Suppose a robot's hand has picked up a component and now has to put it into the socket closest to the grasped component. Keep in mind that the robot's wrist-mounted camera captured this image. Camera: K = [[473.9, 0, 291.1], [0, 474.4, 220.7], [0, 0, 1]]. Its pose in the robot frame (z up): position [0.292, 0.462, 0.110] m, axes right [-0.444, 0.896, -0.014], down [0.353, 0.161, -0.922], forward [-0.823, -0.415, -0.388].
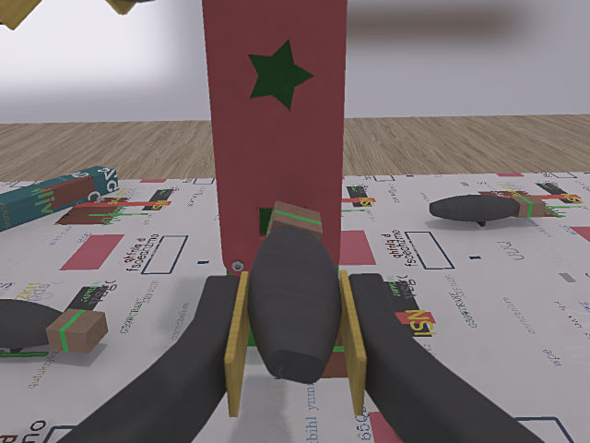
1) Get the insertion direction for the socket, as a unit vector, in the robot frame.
[-0.89, -0.45, 0.00]

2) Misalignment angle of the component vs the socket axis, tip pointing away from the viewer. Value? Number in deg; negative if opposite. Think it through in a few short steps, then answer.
Tip at [293, 218]
50 mm back along its center line: [294, 304]
If it were straight, that would be at [294, 304]
The difference has a component of 0.0 px toward the viewer
At about 3.8 px/mm, that's 0.0 / 3.8 = 0.0 mm
Its rear end leans asin(0.0 / 50) = 0° that way
Answer: 0

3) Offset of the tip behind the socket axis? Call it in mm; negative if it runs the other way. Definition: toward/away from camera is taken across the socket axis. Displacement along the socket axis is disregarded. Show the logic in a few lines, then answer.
Tip at [293, 218], socket at [281, 223]
Gap along the axis ≈ 7.7 mm
Pushed straight in, it lands at [293, 210]
Its miss has a component of 13.0 px toward the viewer
Scale that way ≈ 2.73 px/mm
Offset = 13.0 / 2.73 = 4.8 mm
Answer: -4.8

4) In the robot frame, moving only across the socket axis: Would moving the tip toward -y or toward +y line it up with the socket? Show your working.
Move to the right ≈ -3.9 mm, along [-0.45, 0.89, -0.03]
Move away from the viewer ≈ 4.8 mm, along [0.01, -0.03, -1.00]
y: -3.9 × 0.89 + 4.8 × -0.03 = -3.6 mm
Answer: -y

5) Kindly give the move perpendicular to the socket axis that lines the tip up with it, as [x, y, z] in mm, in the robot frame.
[1.8, -3.6, -4.6]

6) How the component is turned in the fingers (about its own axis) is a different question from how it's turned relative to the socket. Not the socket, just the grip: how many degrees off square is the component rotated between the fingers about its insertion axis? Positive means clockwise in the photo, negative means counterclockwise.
17°

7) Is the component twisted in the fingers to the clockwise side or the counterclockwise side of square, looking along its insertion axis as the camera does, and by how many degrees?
the clockwise side, 17 degrees

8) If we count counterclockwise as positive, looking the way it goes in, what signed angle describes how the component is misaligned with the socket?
-17°

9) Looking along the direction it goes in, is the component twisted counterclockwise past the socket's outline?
No.

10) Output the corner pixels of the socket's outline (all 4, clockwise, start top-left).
[258, 209], [304, 208], [304, 236], [259, 237]

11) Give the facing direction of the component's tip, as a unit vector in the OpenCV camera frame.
[0.00, -0.39, 0.92]

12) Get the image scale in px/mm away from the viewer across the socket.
2.7

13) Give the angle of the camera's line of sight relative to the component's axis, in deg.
23°

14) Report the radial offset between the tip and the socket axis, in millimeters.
6.1 mm
